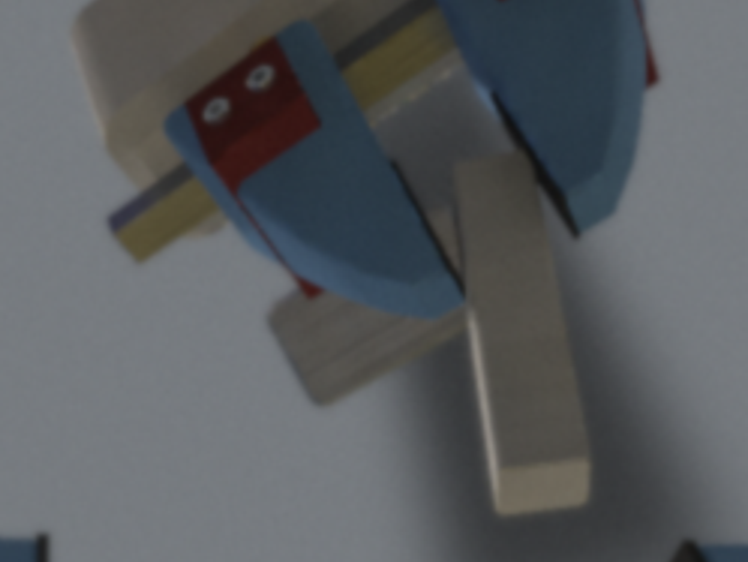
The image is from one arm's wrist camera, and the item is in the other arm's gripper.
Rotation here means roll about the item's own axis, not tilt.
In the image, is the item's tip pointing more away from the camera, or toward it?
Toward
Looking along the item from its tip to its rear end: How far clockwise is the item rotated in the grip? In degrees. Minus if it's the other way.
17
